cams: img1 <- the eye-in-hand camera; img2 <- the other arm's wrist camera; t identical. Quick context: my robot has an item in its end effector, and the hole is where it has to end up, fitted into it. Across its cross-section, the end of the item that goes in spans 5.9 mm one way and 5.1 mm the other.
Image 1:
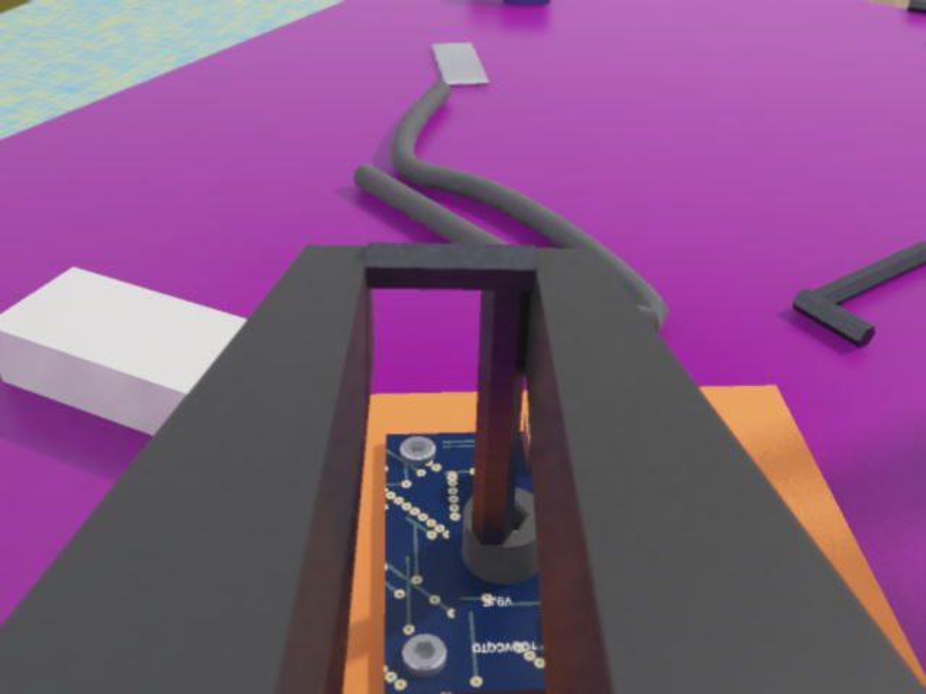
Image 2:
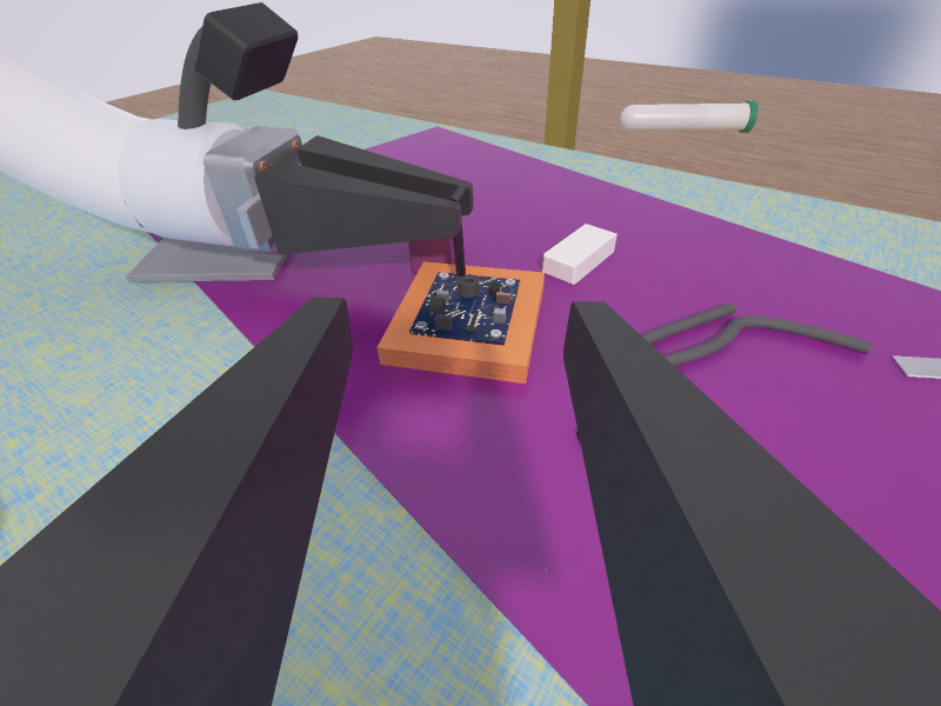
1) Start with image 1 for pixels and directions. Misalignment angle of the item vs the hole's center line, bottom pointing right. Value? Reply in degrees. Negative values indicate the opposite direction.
0

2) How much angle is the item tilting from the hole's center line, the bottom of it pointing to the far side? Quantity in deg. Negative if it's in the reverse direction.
2

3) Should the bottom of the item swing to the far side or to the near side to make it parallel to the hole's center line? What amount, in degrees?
Near side, 2°

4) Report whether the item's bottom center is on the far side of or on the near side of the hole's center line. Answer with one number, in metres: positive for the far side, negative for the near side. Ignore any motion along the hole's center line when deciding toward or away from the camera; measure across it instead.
-0.0053

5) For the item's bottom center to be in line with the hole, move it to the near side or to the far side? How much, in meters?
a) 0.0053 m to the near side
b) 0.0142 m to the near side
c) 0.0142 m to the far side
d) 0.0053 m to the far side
d

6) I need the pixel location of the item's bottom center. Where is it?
[491, 533]

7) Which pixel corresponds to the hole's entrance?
[505, 515]

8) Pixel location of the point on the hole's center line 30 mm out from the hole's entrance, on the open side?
[515, 352]

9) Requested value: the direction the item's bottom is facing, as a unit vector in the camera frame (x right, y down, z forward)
[-0.02, 0.78, 0.62]

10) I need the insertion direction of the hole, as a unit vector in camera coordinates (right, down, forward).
[-0.02, 0.81, 0.59]

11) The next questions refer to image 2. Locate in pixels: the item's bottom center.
[461, 274]

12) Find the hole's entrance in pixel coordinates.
[468, 280]

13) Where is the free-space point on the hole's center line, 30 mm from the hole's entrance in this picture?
[467, 233]

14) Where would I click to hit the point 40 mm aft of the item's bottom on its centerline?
[455, 210]

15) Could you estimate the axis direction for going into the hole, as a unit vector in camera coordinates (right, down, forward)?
[0.03, 0.75, 0.66]

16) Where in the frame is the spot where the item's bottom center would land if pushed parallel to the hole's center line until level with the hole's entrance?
[461, 277]

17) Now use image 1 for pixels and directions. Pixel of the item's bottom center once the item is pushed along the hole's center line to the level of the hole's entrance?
[491, 541]
